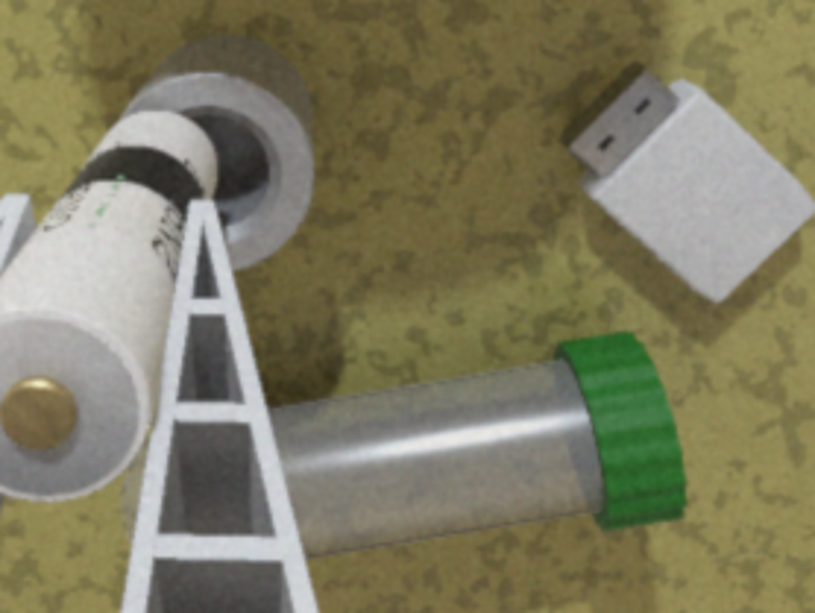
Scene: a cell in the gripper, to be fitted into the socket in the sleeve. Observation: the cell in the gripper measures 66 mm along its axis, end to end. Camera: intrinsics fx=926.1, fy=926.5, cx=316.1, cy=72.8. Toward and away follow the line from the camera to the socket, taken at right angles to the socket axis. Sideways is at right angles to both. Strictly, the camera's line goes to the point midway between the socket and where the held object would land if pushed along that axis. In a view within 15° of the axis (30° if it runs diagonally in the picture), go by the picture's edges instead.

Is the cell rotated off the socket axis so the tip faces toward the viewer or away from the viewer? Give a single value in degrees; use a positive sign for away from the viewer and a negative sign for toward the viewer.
0
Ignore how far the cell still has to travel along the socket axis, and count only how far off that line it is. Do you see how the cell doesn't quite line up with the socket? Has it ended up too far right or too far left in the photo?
It's ended up too far left.
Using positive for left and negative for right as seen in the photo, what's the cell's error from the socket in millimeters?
+8 mm
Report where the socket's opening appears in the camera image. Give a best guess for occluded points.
(209, 176)
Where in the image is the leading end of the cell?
(157, 168)
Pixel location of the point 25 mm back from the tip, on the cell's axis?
(127, 229)
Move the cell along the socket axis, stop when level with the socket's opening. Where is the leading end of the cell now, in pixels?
(159, 164)
